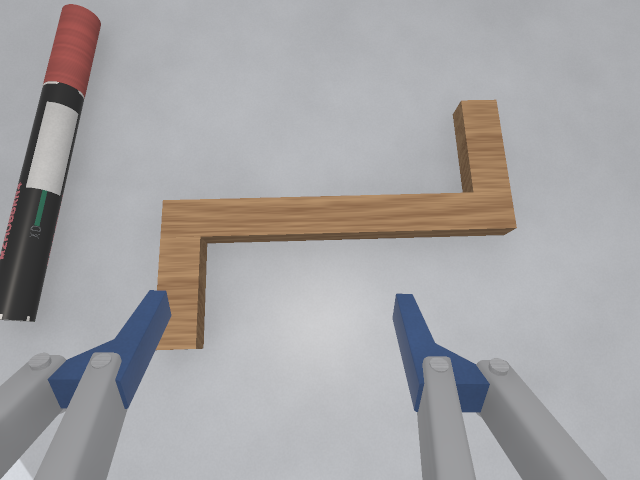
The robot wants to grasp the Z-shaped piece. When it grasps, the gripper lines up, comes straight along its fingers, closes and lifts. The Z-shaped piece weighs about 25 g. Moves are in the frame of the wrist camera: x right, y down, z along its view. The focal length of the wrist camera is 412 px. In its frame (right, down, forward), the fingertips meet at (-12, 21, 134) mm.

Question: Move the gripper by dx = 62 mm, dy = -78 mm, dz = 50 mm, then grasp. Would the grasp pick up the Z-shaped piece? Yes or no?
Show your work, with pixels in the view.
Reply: Open fingertips: (349, 111) and (512, 114)
Their height above the table: 9 mm
Way in: clear.
The fingers overlap it by 9 mm from their tips.
Width at the pads: 16 mm
Once gripped, the pads press on it about 5° from head-on.
Weight: about 25 g
Center of mass: (338, 218)
The pads can hold that.
Answer: Yes
